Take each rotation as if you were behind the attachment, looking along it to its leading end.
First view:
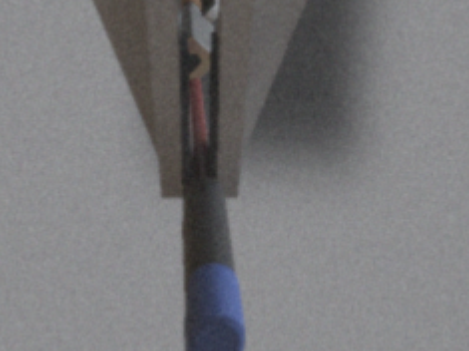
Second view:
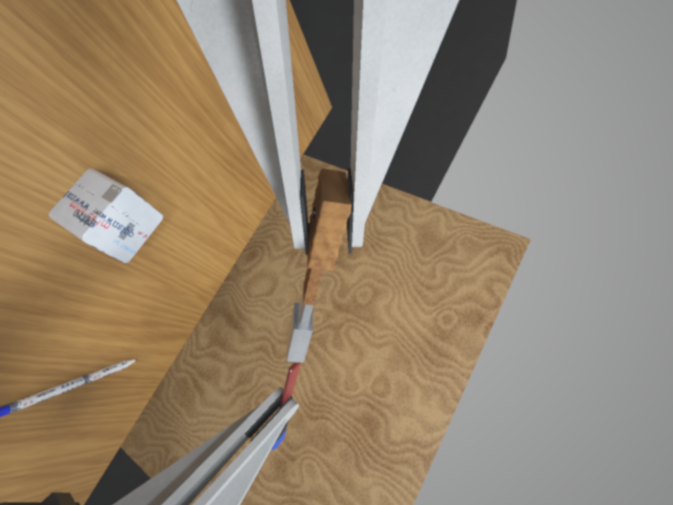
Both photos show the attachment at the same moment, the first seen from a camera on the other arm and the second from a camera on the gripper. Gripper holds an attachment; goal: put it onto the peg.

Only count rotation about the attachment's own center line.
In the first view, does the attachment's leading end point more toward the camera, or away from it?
toward

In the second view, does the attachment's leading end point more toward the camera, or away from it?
away

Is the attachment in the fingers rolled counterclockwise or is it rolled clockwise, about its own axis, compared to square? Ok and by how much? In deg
1° counterclockwise
